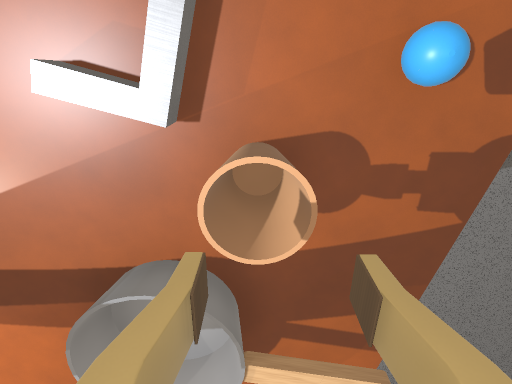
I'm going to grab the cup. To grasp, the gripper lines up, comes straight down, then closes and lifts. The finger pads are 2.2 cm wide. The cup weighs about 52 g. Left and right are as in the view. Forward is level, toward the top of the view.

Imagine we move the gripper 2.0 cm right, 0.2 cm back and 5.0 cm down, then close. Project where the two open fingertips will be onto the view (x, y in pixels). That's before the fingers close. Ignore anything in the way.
(256, 221) and (360, 223)

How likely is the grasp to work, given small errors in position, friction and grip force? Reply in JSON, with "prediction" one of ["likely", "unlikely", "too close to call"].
{"prediction": "unlikely"}
